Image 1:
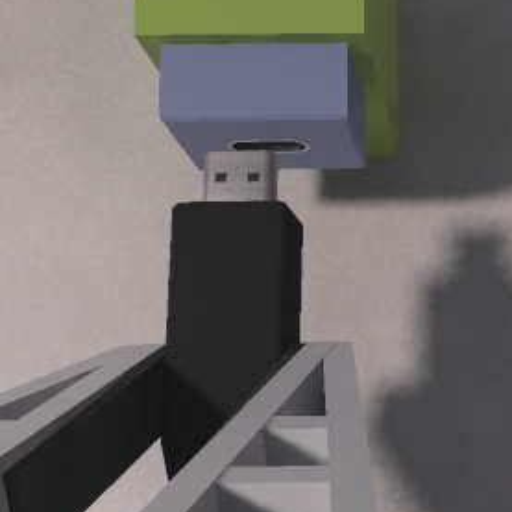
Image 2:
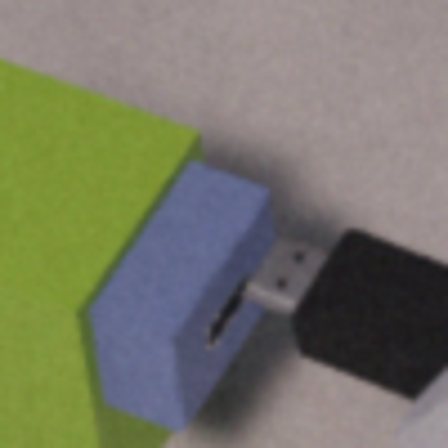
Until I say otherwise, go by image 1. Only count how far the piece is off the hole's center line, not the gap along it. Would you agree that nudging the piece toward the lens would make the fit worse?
Yes

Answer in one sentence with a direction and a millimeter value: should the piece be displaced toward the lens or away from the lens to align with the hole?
It should be displaced 10.9 mm away from the lens.

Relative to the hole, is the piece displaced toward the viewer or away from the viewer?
Toward the viewer

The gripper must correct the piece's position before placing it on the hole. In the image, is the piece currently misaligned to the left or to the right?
To the left
